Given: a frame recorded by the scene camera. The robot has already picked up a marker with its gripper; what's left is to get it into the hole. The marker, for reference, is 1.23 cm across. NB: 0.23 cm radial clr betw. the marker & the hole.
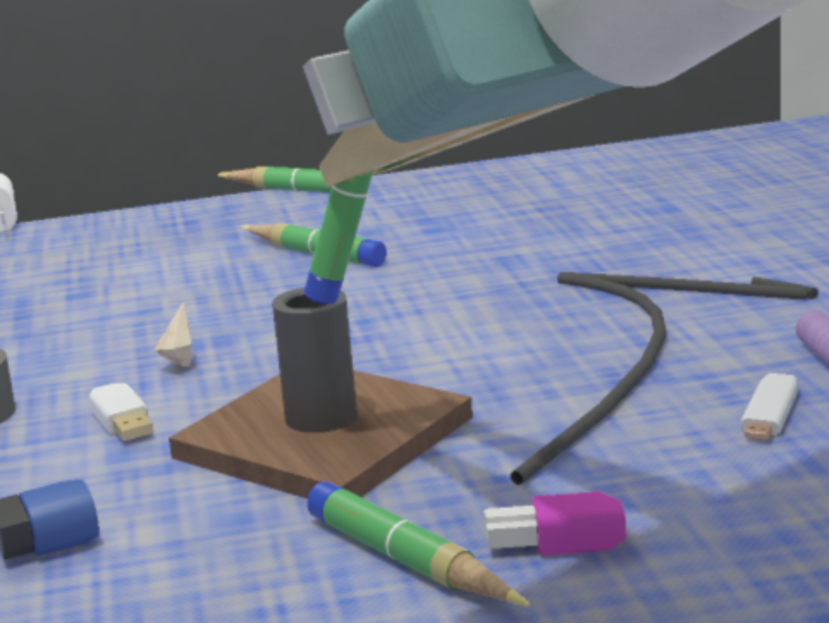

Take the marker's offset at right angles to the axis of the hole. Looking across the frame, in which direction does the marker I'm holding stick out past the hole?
To the right.

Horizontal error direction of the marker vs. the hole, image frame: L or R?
R

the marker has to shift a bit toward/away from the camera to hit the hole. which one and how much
away, 14 mm

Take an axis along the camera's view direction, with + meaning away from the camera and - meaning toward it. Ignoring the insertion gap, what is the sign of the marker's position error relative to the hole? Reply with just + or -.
-

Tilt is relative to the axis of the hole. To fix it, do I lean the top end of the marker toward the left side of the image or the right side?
Left side

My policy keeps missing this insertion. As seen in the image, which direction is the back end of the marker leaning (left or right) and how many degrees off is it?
Right, 20 degrees
